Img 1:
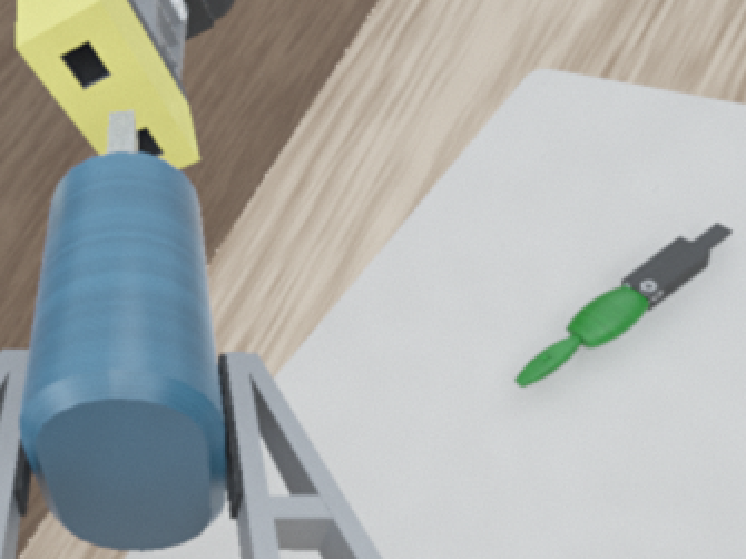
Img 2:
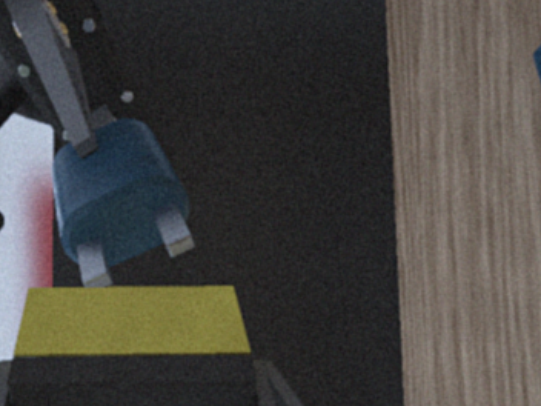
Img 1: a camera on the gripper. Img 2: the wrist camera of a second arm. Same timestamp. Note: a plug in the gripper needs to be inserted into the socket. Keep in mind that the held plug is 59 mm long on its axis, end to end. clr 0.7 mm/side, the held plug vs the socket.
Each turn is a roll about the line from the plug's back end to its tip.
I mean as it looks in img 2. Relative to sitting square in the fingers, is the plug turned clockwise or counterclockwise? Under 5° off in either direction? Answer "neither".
clockwise
